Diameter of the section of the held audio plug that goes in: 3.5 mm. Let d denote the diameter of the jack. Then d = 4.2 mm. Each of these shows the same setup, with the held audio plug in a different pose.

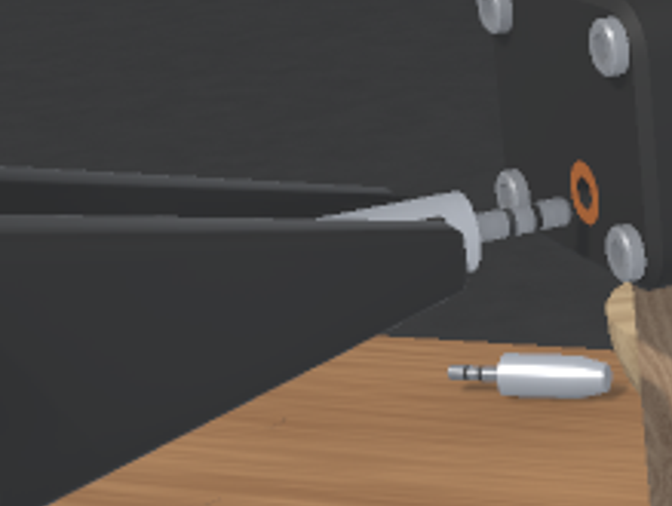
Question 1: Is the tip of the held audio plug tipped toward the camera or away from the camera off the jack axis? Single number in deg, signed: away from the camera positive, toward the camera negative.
0
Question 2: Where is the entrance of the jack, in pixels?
[584, 193]
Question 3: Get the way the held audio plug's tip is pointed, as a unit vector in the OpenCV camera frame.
[0.87, -0.21, 0.45]

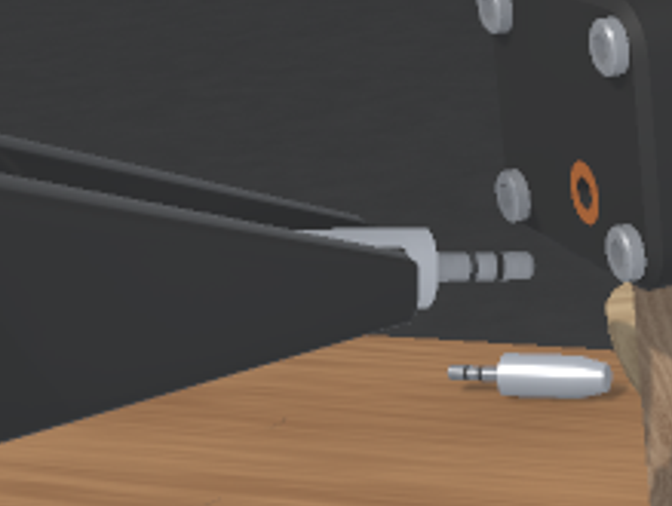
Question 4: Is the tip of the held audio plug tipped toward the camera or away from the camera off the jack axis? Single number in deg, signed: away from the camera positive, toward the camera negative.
-1
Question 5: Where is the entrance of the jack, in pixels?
[584, 193]
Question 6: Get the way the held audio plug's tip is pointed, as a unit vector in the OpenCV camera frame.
[0.90, -0.03, 0.44]

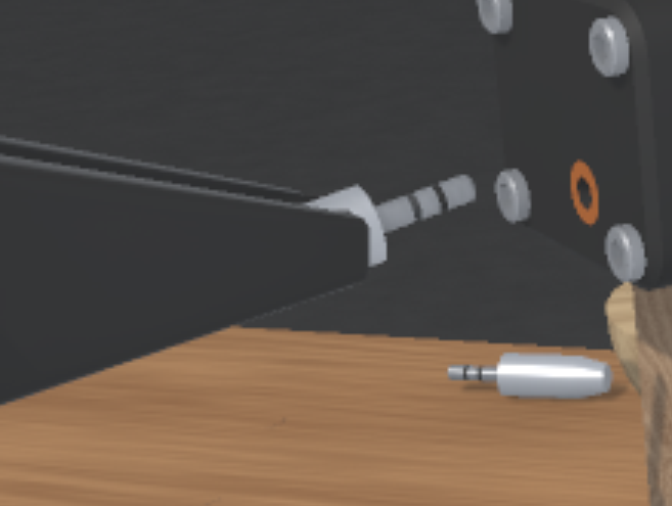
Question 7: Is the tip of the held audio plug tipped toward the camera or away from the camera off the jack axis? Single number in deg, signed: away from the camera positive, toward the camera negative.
-4
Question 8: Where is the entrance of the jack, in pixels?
[584, 193]
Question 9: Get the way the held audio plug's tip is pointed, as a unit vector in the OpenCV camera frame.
[0.86, -0.36, 0.37]

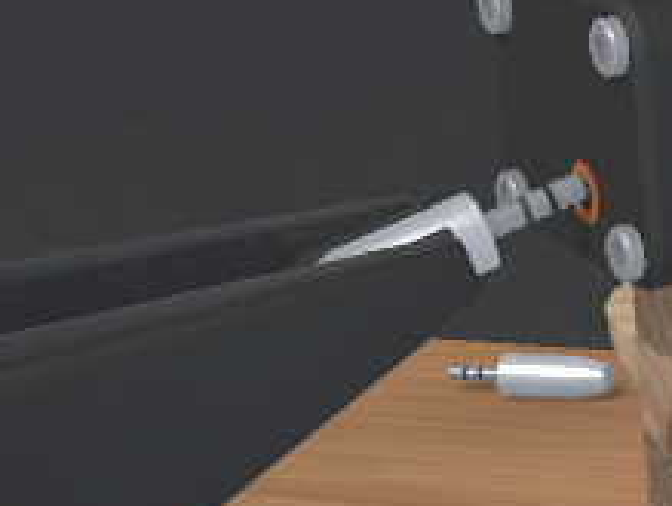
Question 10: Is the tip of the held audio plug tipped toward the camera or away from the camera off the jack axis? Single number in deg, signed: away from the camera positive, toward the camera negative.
-11
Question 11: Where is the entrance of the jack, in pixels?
[584, 193]
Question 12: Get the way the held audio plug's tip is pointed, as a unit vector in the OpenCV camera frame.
[0.87, -0.42, 0.25]

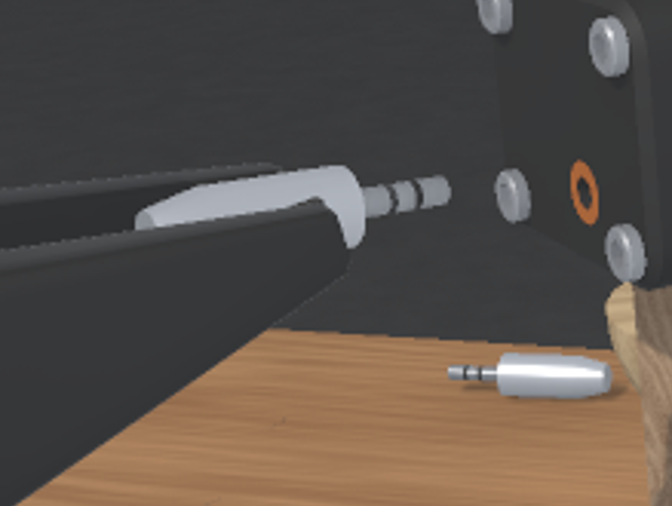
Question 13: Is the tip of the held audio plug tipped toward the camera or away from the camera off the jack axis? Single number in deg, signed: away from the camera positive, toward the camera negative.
10
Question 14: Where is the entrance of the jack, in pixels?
[584, 193]
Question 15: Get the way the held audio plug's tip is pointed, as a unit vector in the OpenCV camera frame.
[0.78, -0.18, 0.60]

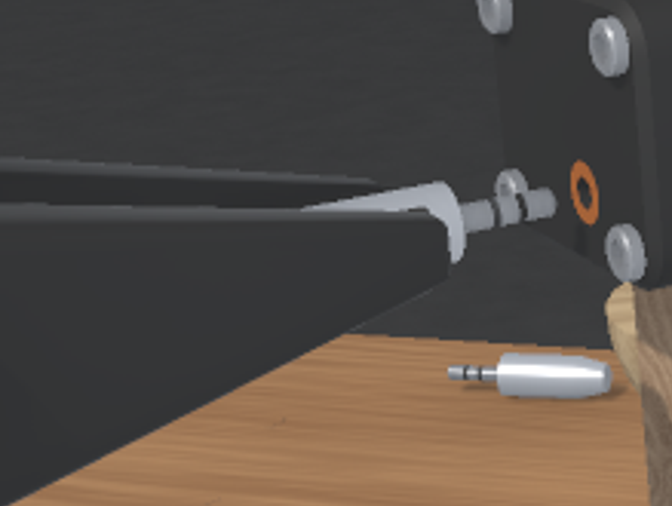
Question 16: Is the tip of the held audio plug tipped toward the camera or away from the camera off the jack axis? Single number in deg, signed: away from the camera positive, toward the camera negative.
0
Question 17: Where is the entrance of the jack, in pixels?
[584, 193]
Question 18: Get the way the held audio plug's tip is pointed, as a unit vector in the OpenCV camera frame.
[0.87, -0.21, 0.45]
